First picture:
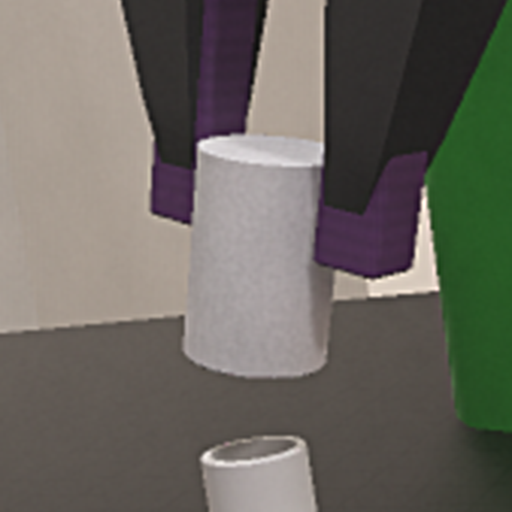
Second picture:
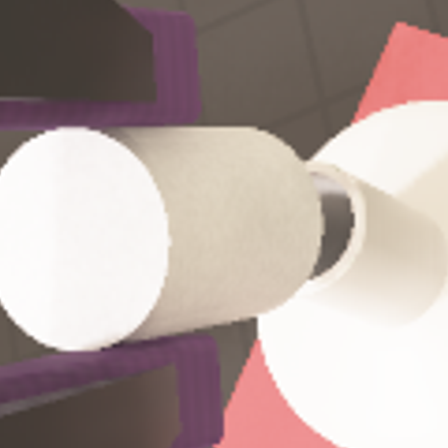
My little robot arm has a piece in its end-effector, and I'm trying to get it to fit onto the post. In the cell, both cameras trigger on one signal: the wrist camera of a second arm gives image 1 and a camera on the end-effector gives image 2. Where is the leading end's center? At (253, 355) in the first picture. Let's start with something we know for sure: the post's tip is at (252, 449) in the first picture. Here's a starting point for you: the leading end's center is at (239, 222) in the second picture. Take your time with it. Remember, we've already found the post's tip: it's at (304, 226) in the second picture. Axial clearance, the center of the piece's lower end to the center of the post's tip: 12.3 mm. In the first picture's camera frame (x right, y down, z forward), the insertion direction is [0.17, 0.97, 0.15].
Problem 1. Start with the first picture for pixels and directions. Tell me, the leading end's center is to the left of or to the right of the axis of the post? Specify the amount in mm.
2.0 mm right

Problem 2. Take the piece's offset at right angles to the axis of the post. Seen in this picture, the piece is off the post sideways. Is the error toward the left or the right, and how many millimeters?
Toward the right, 2.0 mm

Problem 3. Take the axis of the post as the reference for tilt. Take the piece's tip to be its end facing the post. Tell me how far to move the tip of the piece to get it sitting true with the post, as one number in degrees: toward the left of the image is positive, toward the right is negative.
-13°

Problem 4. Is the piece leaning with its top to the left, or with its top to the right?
Top to the right

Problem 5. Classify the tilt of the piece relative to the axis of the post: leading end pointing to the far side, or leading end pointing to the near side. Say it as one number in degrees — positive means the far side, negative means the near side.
10

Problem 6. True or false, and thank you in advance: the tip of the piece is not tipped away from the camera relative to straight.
False

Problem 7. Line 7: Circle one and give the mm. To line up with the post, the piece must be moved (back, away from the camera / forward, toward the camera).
Back, away from the camera, 1.6 mm

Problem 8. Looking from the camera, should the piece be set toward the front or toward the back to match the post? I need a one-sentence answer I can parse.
It should be set toward the back.
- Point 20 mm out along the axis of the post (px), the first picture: (228, 296)
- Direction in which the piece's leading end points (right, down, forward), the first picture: [-0.05, 0.94, 0.34]
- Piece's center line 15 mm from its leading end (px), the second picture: (150, 231)
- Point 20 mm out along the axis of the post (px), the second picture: (193, 175)
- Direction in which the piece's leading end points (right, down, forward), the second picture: [0.41, -0.04, 0.91]
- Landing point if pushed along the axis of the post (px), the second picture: (305, 250)
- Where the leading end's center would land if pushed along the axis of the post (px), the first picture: (268, 449)

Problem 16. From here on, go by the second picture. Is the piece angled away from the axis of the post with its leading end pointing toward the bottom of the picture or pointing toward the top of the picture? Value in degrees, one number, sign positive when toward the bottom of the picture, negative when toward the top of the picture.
-15

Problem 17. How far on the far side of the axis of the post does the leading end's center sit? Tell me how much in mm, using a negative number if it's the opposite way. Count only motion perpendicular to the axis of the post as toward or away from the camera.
-1.2
